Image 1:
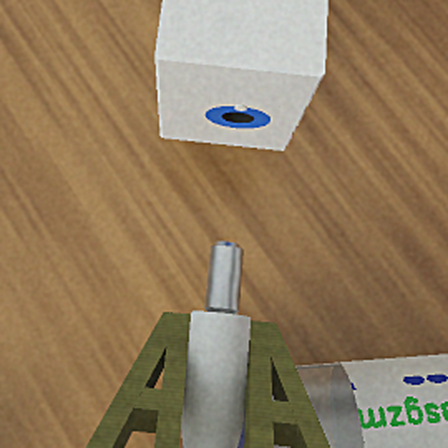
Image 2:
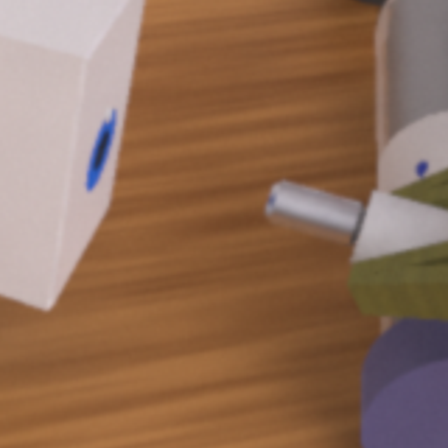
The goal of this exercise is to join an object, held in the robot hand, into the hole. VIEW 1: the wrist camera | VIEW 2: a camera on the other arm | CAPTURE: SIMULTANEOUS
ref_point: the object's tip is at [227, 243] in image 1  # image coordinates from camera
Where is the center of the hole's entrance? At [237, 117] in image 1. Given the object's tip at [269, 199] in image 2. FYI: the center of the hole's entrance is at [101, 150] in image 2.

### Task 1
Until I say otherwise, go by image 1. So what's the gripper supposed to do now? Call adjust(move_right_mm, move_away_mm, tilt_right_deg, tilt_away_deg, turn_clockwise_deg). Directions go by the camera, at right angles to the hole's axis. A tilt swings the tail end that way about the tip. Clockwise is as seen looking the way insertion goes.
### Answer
adjust(-0.1, -0.1, 0, 0, 0)
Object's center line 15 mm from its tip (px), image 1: [218, 342]
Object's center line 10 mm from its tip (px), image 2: [353, 224]
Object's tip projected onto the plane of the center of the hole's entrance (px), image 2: [101, 150]
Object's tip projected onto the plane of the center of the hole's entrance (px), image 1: [238, 117]

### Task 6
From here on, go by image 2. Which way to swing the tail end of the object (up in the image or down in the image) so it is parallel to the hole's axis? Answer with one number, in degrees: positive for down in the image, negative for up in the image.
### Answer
0
